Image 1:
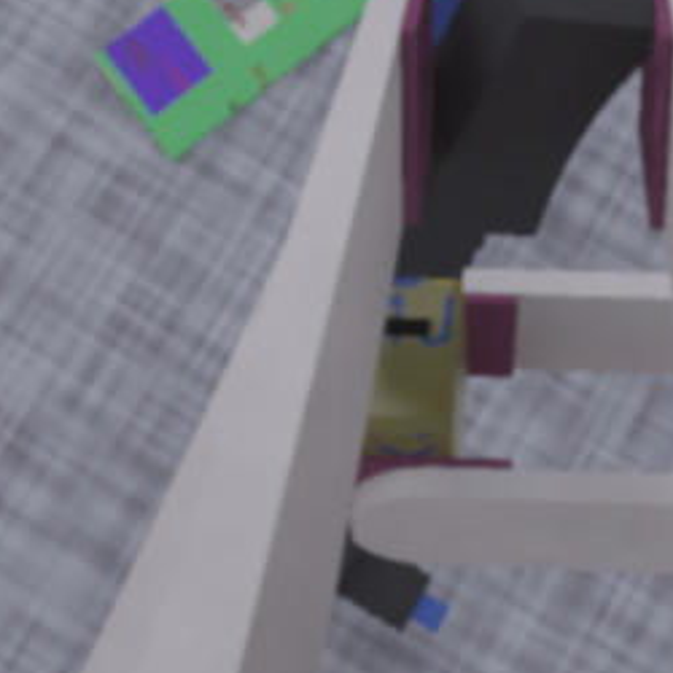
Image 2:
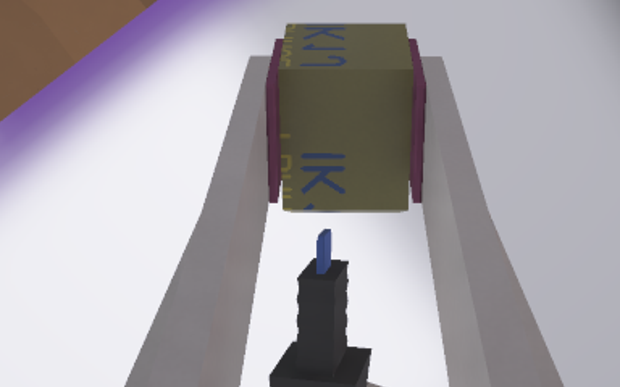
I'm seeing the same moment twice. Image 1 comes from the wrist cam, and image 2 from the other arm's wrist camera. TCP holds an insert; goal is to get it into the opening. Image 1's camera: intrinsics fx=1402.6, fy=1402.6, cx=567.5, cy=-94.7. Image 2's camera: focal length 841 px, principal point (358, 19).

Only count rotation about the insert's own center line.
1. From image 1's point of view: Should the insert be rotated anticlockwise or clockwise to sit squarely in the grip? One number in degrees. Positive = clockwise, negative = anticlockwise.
12
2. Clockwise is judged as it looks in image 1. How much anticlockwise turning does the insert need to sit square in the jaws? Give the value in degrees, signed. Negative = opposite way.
-12
